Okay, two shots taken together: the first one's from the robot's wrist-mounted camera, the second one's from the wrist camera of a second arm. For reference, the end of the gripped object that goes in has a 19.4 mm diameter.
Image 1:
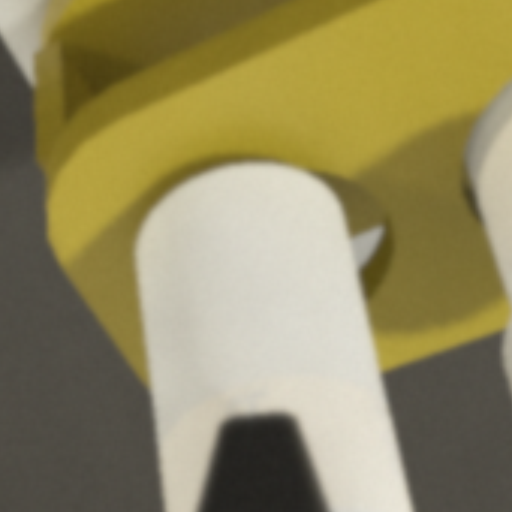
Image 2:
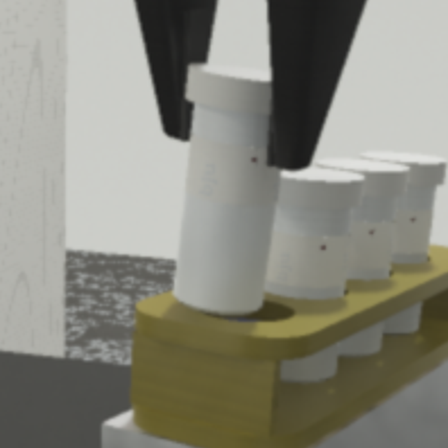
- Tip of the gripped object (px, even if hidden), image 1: (238, 239)
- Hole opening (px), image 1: (282, 264)
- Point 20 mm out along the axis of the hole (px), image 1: (312, 425)
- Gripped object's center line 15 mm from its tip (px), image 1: (261, 369)
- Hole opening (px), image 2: (246, 309)
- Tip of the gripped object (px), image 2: (217, 302)
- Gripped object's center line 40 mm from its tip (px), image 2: (242, 112)
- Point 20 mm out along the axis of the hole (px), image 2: (252, 216)
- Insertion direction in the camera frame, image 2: [-0.06, 0.93, 0.37]
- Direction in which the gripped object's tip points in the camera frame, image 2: [-0.13, 0.90, 0.41]
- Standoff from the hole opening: 1.0 mm
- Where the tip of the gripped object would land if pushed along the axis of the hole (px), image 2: (217, 307)
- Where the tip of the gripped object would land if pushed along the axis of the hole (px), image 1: (237, 231)
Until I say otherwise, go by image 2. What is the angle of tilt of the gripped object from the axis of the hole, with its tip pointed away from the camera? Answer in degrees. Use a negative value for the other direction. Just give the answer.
2.9
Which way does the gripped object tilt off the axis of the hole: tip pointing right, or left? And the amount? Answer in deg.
Left, 4.0°
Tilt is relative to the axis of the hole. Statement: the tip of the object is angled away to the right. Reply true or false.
false
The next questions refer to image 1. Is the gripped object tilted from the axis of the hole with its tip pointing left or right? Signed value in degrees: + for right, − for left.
-0.4
